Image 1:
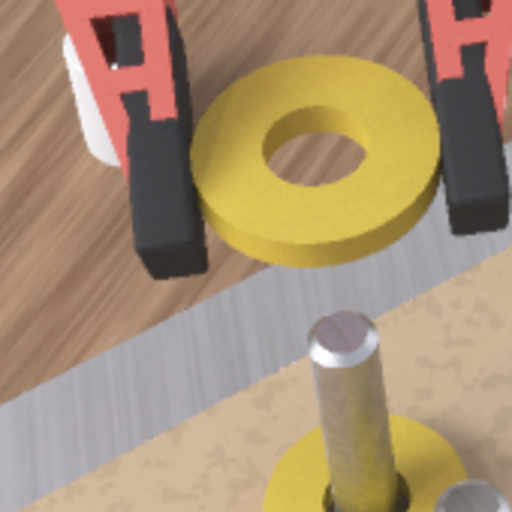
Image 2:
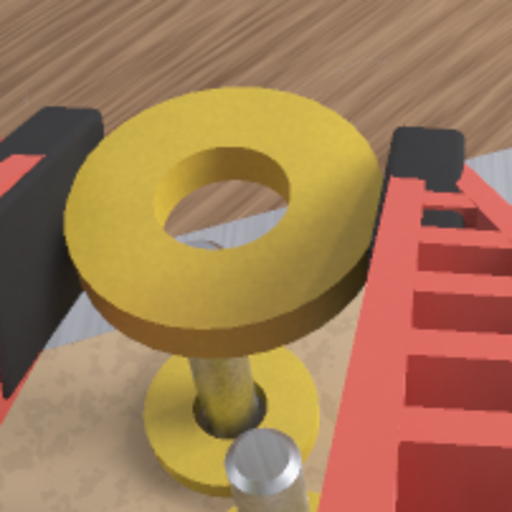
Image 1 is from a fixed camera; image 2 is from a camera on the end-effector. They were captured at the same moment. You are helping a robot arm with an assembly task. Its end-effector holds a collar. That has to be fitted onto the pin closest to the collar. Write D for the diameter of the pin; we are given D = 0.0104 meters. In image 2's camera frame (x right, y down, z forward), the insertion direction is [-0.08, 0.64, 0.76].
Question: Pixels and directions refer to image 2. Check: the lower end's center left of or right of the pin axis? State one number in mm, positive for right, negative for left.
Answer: 1

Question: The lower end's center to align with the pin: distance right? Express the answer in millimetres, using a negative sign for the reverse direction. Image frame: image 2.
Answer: -1

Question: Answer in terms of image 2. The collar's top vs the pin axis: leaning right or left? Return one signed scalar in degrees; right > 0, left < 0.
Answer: -0.8

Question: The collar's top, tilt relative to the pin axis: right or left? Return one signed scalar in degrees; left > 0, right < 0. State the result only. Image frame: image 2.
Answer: 0.8

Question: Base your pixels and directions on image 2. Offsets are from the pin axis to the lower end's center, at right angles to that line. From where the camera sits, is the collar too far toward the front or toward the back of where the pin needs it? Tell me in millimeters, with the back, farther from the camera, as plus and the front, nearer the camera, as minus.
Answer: +5 mm
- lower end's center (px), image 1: [318, 171]
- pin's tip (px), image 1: [341, 333]
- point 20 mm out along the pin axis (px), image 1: [328, 245]
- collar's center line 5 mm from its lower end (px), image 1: [315, 146]
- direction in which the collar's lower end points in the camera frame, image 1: [0.03, 0.74, 0.67]
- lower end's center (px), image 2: [228, 229]
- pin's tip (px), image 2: [261, 456]
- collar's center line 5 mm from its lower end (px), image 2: [222, 196]
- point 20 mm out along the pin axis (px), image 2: [244, 375]
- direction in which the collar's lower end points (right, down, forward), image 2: [-0.07, 0.65, 0.76]
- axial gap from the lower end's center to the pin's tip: 41 mm
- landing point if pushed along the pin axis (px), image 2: [264, 425]
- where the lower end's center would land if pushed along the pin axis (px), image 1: [346, 358]

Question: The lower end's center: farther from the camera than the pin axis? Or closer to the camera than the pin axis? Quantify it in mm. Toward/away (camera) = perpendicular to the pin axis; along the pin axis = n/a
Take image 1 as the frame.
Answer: closer, 5 mm

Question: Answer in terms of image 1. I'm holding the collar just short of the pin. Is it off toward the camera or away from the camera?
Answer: It's off toward the camera.

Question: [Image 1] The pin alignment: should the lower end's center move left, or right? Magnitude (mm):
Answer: 0 mm
